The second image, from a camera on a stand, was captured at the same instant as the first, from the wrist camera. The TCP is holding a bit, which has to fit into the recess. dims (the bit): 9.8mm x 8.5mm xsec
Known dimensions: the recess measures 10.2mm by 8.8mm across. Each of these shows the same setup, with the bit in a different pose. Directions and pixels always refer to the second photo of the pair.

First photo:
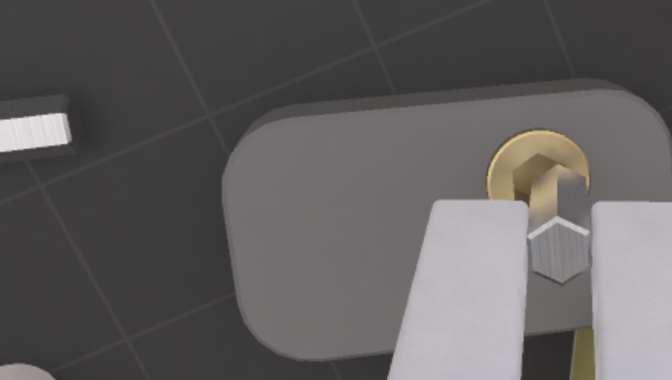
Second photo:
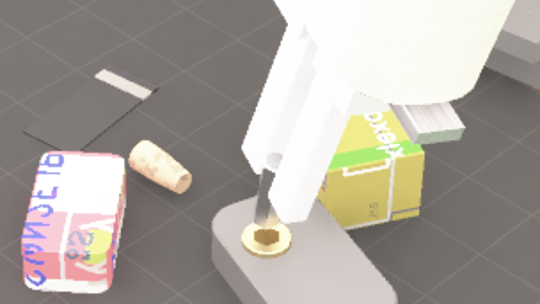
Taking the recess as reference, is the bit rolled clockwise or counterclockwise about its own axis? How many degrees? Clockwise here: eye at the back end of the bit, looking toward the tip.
1° counterclockwise

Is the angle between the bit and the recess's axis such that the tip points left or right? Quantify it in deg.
6° left

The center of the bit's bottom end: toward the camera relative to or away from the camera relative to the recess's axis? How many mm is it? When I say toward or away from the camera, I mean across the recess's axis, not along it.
2.5 mm away

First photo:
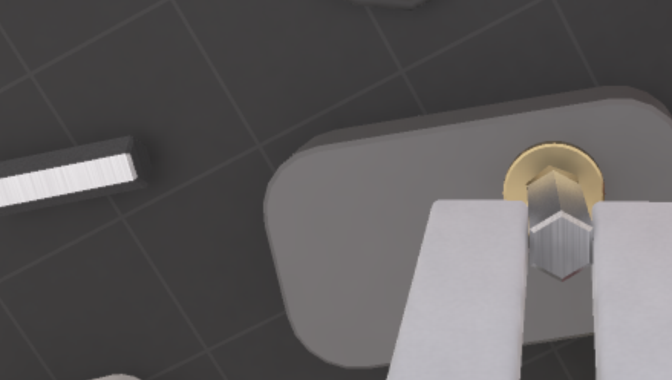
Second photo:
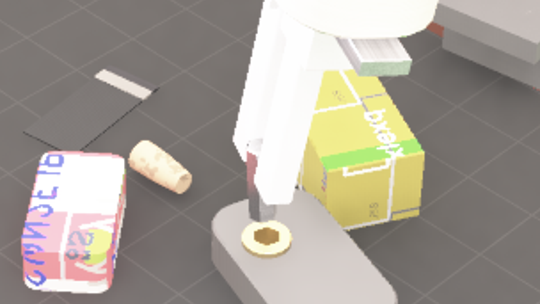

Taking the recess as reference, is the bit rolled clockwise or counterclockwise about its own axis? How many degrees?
9° clockwise

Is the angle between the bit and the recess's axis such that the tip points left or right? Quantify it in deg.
4° right

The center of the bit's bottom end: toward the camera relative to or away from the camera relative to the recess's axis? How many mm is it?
0.5 mm toward

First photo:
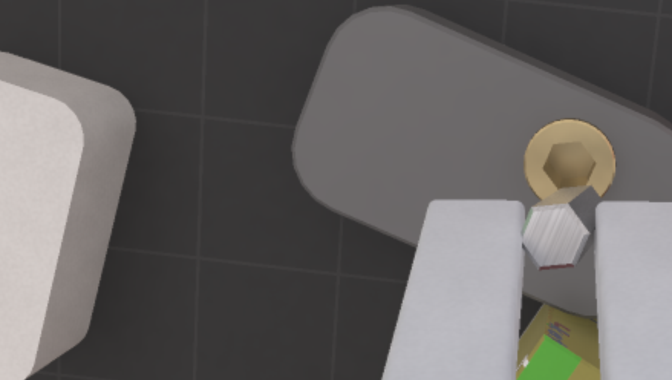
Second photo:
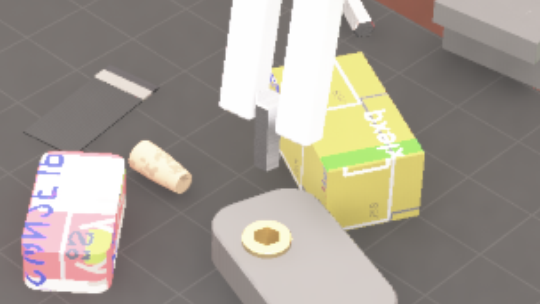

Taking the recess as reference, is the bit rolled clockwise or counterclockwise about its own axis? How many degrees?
1° counterclockwise

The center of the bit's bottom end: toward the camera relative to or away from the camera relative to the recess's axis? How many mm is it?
3.7 mm away

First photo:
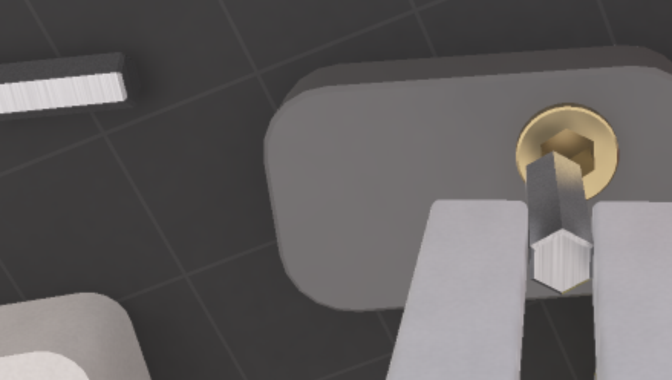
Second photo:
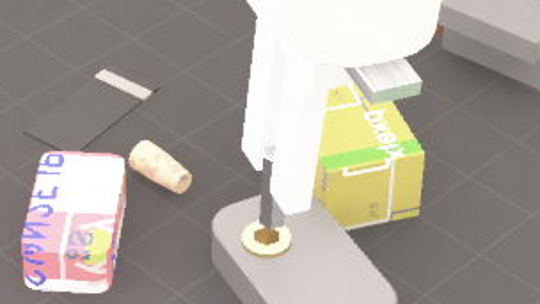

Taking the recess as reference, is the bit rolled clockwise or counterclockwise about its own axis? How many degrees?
4° clockwise

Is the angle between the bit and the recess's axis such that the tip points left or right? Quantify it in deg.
1° left

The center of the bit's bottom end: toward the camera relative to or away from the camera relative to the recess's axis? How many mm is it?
2.4 mm toward

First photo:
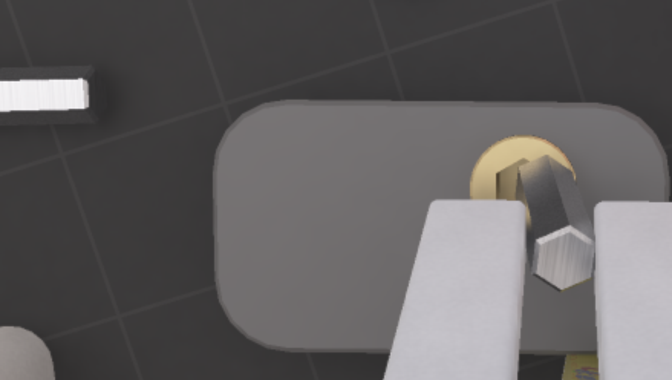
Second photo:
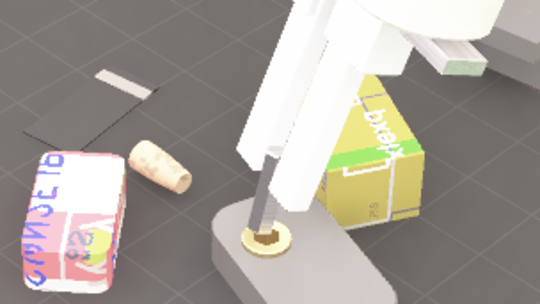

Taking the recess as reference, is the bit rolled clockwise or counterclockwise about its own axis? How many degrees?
6° clockwise

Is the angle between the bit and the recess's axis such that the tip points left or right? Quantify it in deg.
11° left

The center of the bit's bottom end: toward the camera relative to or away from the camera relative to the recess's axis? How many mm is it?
2.1 mm away

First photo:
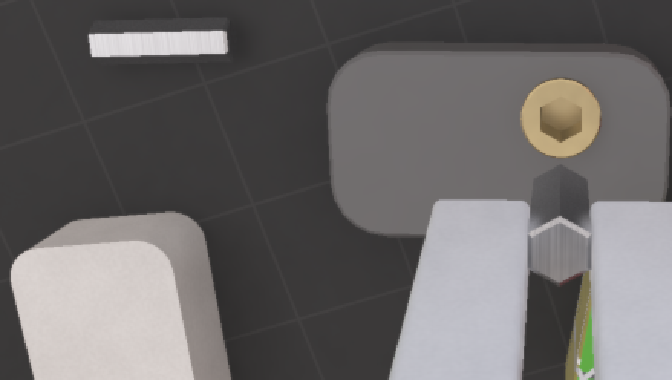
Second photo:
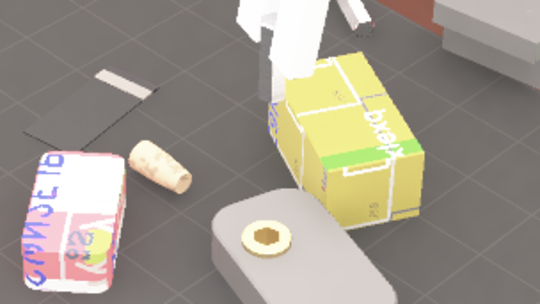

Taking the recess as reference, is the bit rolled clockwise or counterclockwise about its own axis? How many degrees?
0°

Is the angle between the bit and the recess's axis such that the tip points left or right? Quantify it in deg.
0°

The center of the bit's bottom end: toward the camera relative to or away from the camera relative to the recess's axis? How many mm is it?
0.0 mm
